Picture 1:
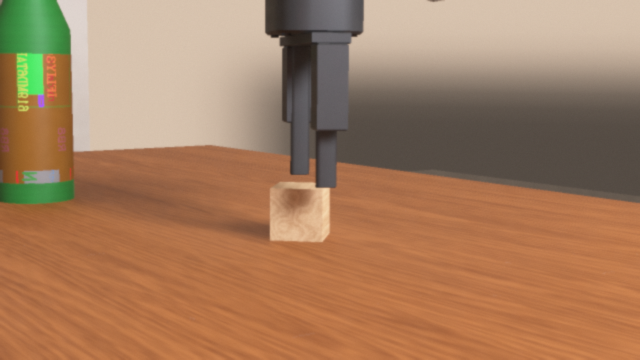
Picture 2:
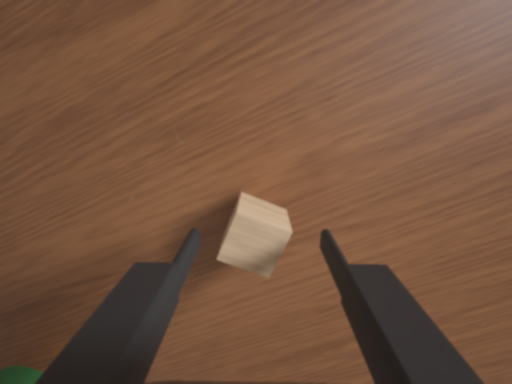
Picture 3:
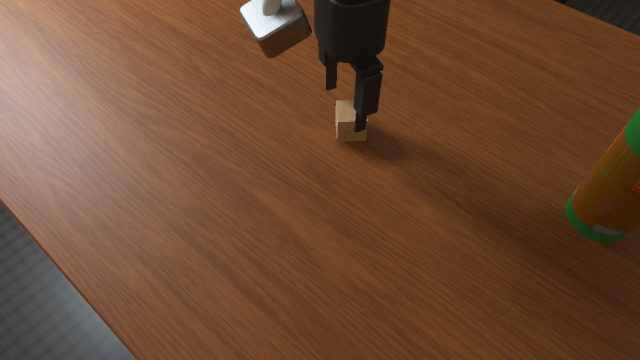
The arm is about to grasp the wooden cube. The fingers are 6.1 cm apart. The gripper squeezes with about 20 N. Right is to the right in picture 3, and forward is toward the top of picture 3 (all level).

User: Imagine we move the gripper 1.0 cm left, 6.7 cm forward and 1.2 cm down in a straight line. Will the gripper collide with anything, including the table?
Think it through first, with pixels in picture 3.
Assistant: Path of the gripper's tip: (345, 108) to (334, 72)
Height above the table: 3.4 cm to 2.2 cm
After 1.9 cm, a finger hits the wooden cube at (351, 120).
Answer: Yes
